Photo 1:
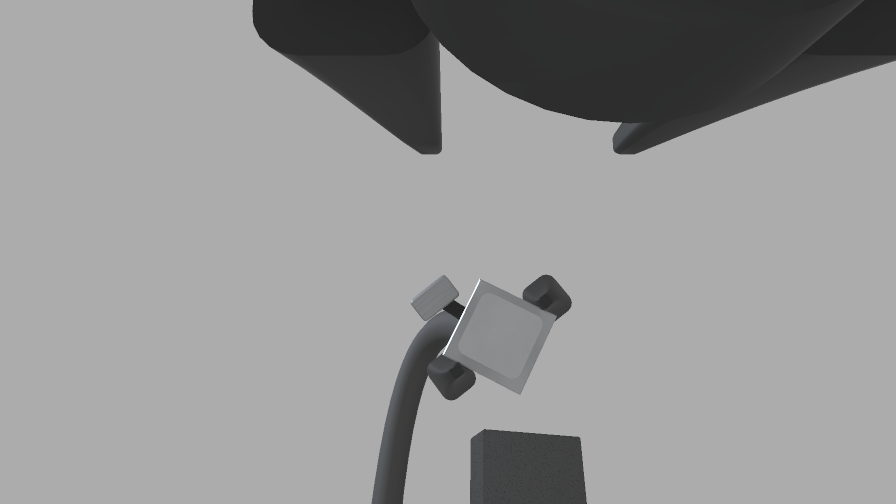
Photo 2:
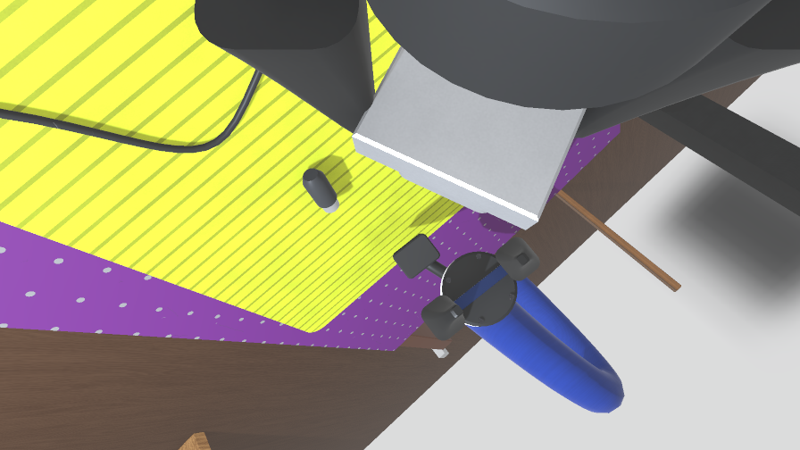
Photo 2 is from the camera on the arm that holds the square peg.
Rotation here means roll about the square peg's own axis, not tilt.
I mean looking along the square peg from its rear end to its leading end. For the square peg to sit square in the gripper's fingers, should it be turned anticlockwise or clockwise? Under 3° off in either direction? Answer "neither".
Anticlockwise

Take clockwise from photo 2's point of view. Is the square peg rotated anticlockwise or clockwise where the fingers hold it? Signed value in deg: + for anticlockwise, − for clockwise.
-26

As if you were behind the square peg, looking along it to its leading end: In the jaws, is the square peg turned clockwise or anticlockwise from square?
Clockwise

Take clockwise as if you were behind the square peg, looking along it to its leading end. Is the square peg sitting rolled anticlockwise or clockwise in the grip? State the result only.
Clockwise
